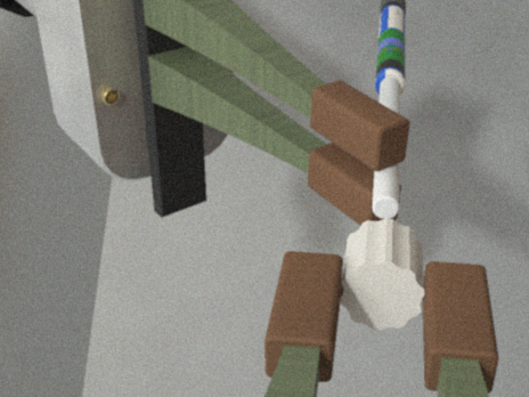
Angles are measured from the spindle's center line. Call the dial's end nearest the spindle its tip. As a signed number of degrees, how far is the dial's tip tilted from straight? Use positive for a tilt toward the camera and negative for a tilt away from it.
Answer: -4.0°

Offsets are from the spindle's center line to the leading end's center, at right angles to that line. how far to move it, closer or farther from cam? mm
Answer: closer, 2 mm
